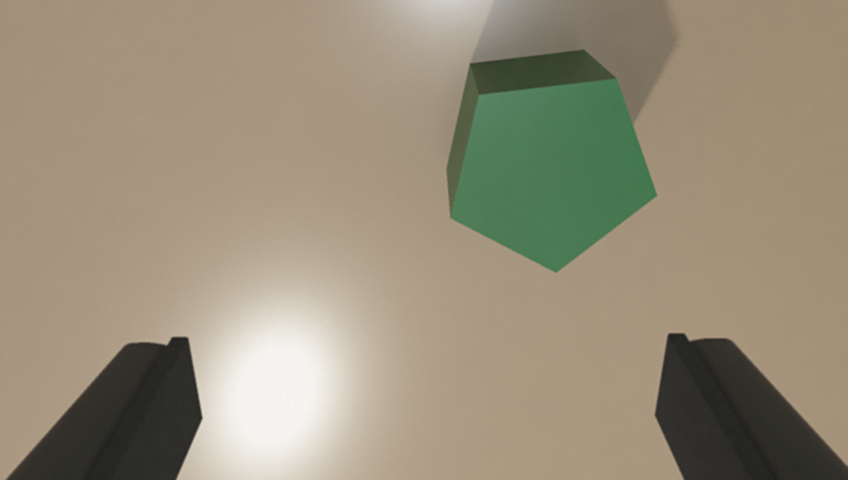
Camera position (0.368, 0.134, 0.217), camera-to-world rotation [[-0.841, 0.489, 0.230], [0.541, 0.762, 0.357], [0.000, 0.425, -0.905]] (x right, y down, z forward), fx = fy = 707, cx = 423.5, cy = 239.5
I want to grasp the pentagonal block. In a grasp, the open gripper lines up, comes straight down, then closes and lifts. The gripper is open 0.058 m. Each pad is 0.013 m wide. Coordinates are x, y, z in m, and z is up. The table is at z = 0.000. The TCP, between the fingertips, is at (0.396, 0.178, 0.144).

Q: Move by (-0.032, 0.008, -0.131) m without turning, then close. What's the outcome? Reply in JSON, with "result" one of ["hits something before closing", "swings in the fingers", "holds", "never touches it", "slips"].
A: {"result": "holds"}

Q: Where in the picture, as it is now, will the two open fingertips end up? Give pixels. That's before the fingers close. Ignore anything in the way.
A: (434, 73) and (637, 71)

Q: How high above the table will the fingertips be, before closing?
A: 0.013 m
